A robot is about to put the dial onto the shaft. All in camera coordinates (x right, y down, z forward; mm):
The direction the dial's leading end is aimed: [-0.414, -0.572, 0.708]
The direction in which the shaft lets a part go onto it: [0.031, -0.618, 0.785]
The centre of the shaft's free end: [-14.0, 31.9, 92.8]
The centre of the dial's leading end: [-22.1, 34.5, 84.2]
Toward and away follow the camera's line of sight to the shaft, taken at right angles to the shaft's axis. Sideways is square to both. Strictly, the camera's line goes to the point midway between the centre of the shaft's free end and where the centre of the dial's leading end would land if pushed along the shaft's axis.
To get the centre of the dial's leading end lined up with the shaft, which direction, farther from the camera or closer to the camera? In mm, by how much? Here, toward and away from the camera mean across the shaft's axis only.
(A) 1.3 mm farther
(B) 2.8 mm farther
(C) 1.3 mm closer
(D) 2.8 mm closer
A

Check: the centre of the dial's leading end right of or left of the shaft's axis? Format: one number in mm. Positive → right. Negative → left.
-8.3

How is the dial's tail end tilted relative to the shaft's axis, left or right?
right
